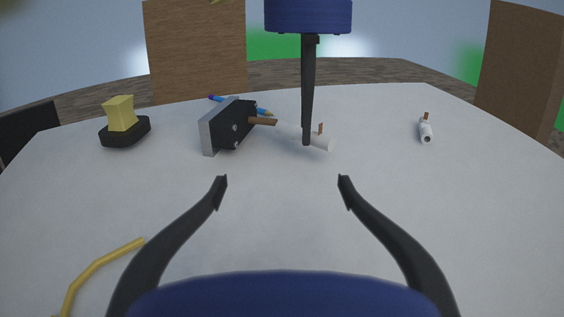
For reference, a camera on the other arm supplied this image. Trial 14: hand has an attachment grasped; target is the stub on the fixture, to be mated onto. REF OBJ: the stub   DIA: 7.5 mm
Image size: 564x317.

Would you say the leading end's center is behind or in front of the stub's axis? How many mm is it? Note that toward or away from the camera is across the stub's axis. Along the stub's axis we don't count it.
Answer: Unclear from this view: probably between 13.0 mm in front and 5.0 mm behind. I'd look again from closer, or from another side.

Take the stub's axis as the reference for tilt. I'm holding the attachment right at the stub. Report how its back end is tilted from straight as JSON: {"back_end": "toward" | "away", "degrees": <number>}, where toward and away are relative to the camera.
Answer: {"back_end": "toward", "degrees": 24}

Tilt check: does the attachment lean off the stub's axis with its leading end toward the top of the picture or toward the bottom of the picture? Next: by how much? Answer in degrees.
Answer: up, 10°

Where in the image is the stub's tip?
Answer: [276, 122]

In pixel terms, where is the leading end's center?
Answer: [279, 126]

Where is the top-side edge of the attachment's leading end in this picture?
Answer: [281, 119]

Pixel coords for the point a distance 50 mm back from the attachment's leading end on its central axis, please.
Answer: [323, 141]

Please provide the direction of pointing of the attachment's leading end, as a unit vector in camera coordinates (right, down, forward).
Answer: [-0.77, -0.32, 0.56]

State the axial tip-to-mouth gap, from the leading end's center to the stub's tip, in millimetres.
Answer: 5.1 mm

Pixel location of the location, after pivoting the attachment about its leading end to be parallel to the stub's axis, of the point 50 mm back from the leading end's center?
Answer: [330, 132]
